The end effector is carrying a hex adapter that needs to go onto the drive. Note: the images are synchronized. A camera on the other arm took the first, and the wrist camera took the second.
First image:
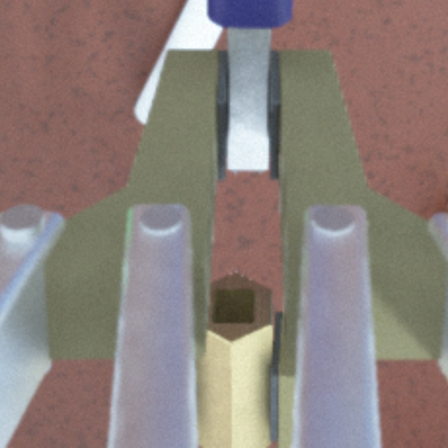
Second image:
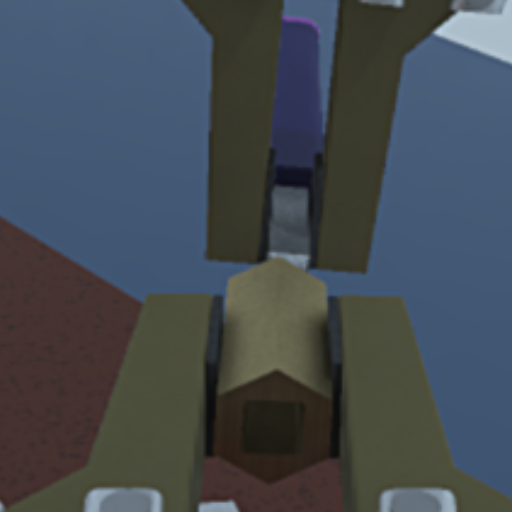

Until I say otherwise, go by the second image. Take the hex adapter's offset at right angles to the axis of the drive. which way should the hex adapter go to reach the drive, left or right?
right

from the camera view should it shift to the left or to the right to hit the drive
to the right

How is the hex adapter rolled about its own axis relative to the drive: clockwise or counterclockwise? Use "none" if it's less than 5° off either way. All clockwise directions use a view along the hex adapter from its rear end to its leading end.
none

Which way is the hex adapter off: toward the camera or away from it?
Toward the camera, 7 mm.

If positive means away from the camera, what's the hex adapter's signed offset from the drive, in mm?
-7 mm
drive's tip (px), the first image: [247, 163]
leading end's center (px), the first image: [233, 306]
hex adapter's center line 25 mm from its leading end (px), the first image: [234, 412]
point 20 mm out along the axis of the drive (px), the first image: [246, 257]
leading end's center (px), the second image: [275, 305]
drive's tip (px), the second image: [287, 277]
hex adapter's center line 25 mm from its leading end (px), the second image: [273, 412]
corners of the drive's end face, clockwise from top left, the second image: [271, 260], [306, 263], [302, 294], [268, 291]
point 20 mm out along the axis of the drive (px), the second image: [285, 345]
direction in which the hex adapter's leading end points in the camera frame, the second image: [-0.04, -0.29, 0.96]
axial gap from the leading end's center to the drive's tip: 23 mm
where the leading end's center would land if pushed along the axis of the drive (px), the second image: [278, 231]
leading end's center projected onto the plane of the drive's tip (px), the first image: [234, 196]

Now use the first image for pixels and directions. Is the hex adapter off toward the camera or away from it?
toward

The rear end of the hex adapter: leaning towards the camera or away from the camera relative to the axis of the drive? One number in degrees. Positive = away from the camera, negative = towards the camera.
0
